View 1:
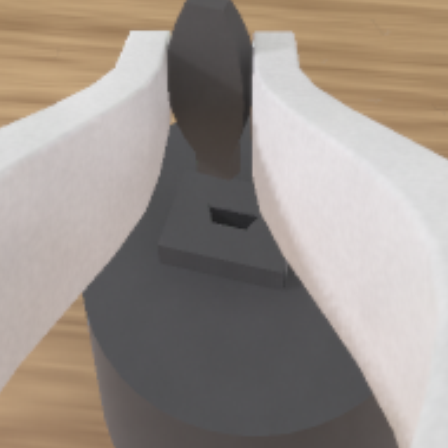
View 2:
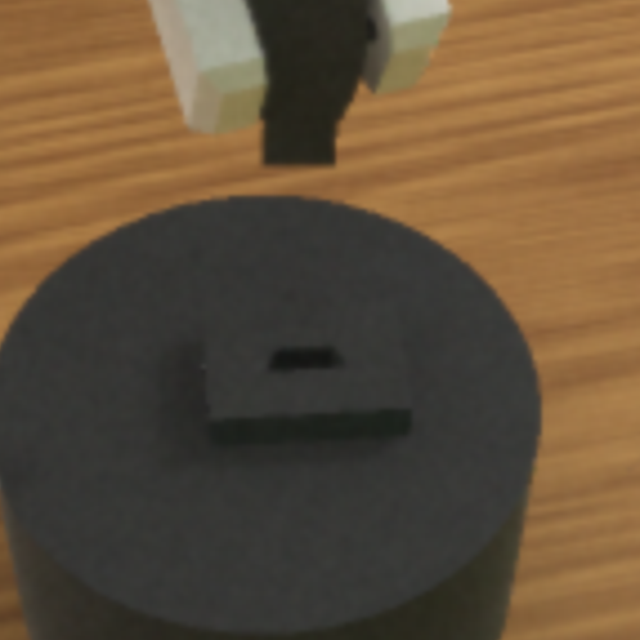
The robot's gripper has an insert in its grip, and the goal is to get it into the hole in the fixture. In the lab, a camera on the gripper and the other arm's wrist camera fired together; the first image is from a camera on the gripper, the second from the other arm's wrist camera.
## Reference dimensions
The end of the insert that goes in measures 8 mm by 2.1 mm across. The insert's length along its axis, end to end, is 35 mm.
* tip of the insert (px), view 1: [215, 171]
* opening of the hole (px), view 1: [231, 218]
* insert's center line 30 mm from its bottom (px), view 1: [208, 29]
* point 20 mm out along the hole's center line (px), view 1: [229, 145]
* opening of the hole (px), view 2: [304, 358]
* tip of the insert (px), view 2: [298, 160]
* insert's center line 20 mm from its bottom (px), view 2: [304, 27]
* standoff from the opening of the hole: 24 mm
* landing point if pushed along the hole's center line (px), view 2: [296, 302]
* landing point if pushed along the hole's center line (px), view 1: [219, 261]
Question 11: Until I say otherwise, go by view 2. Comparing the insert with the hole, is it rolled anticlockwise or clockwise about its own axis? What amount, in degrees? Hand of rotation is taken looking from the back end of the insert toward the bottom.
clockwise, 4°
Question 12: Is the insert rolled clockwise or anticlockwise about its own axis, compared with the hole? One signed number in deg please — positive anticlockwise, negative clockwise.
-4
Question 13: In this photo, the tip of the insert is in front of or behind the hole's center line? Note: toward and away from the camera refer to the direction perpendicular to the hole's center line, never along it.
behind
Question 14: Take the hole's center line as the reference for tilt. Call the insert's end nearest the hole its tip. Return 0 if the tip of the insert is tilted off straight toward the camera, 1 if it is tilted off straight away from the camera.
1
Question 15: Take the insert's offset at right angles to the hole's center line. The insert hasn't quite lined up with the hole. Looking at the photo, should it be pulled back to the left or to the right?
It should be pulled back to the right.
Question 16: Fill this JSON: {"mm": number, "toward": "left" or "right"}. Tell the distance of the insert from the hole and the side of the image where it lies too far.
{"mm": 1, "toward": "left"}
